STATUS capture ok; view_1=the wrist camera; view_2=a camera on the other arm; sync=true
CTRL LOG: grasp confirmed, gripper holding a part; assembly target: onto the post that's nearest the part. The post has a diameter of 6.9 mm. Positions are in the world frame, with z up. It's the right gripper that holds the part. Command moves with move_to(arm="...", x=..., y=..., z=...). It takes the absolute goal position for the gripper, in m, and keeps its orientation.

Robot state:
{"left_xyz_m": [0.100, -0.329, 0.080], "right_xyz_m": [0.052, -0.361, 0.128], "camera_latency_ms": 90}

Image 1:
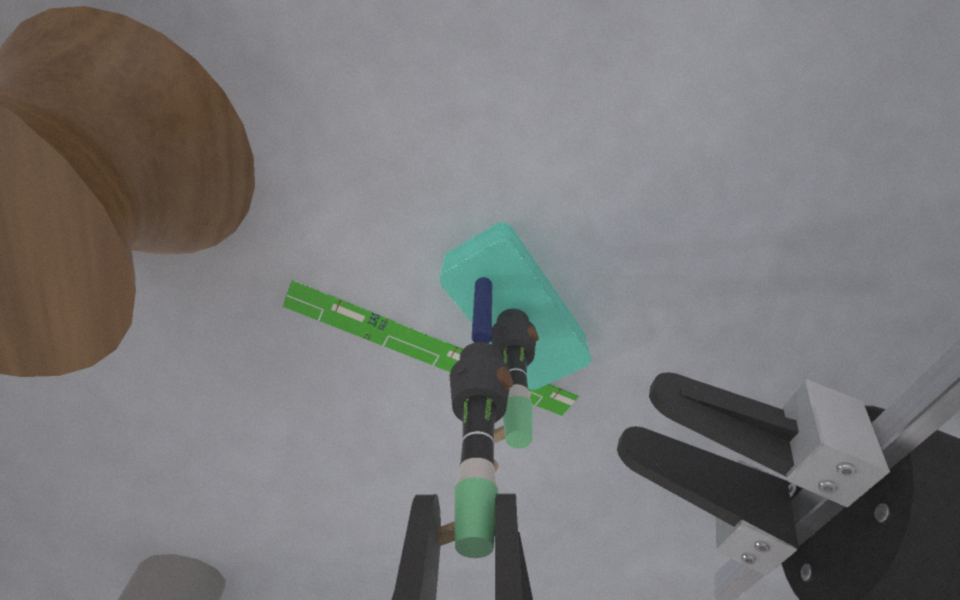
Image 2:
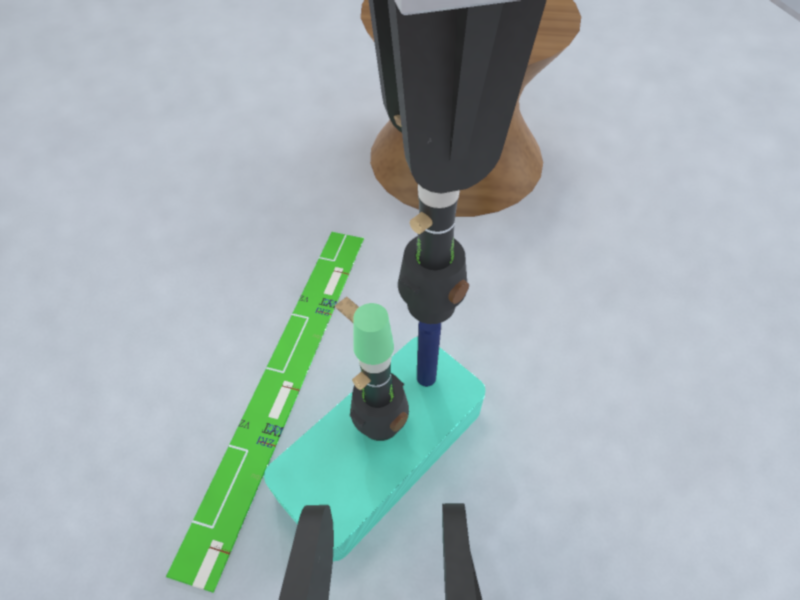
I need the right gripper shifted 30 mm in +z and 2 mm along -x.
move_to(arm="right", x=0.050, y=-0.361, z=0.158)

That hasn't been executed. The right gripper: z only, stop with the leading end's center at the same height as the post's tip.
move_to(arm="right", x=0.052, y=-0.361, z=0.118)
